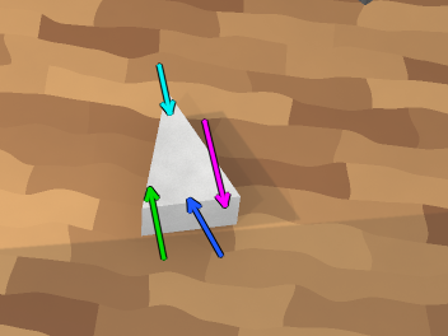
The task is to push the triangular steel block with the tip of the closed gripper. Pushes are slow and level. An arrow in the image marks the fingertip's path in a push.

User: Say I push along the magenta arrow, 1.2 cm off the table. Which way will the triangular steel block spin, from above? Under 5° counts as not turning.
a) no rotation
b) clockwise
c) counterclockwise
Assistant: b
